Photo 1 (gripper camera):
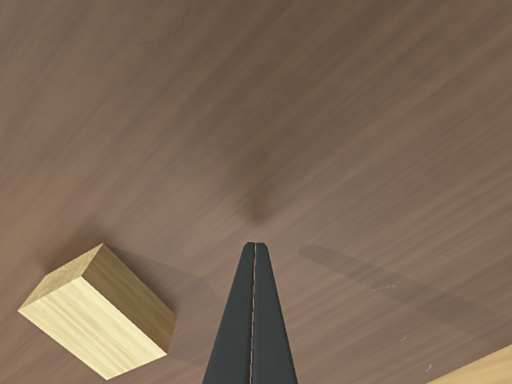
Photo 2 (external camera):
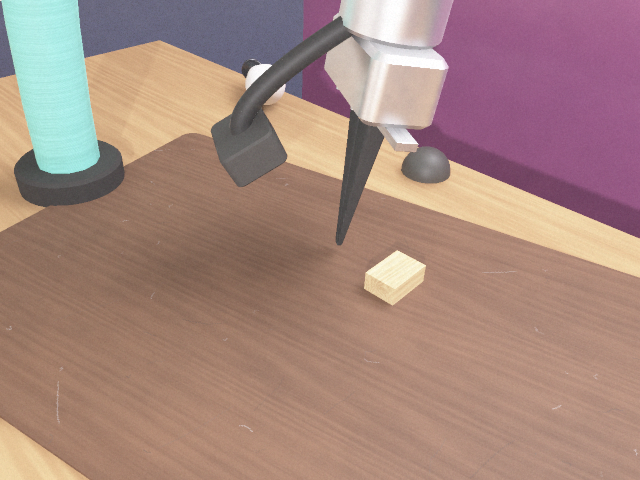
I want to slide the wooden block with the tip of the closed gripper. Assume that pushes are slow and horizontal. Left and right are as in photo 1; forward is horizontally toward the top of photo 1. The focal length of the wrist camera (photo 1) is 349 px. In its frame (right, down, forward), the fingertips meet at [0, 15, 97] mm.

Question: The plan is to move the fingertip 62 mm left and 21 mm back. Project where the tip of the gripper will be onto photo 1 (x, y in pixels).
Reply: [55, 298]

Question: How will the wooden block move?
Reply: It slides, and turns counterclockwise by about 55° (seen from above).

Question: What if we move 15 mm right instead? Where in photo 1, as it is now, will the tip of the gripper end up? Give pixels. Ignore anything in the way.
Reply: [310, 247]

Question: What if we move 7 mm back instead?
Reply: [255, 265]
